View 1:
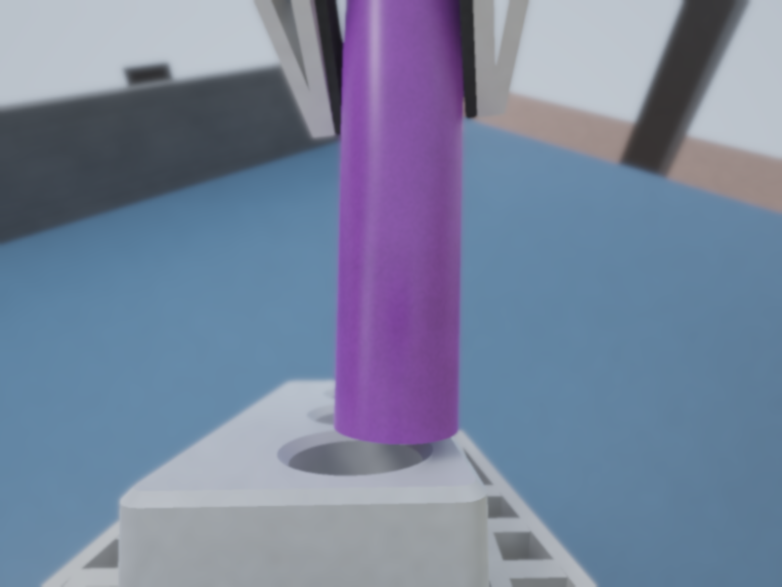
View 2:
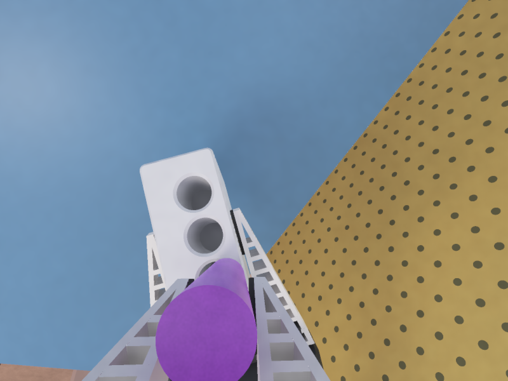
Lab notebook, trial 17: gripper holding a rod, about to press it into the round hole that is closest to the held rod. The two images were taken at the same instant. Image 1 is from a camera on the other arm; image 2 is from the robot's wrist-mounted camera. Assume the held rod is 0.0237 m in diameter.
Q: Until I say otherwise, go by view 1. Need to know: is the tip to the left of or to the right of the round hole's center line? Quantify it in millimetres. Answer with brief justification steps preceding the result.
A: Tip at [395, 425], round hole at [356, 448]
Gap along the axis ≈ 3.7 mm
Pushed straight in, it lands at [396, 445]
Its miss has a component of 40.1 px to the right
Scale that way ≈ 5.29 px/mm
Offset = 40.1 / 5.29 = 7.6 mm
Answer: Right, 7.6 mm
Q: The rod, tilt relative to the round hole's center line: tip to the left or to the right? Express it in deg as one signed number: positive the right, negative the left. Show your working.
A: Tip at [395, 425]
50 mm back along its center line: [401, 167]
If it were straight, that would be at [392, 167]
The difference has a component of 8.1 px to the right
At about 5.1 px/mm, that's 8.1 / 5.1 = 1.6 mm
Its back end leans asin(1.6 / 50) = 2° that way, so its tip points to the left
Answer: -2
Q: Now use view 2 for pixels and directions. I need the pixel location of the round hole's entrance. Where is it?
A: [216, 280]
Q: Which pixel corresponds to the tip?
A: [226, 276]
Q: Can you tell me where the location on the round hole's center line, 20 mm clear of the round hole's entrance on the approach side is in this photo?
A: [212, 285]
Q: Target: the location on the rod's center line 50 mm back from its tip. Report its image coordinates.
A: [222, 289]
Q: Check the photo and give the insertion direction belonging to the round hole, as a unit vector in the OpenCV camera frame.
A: [-0.02, 0.17, 0.99]
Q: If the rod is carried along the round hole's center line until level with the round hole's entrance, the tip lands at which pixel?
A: [226, 275]
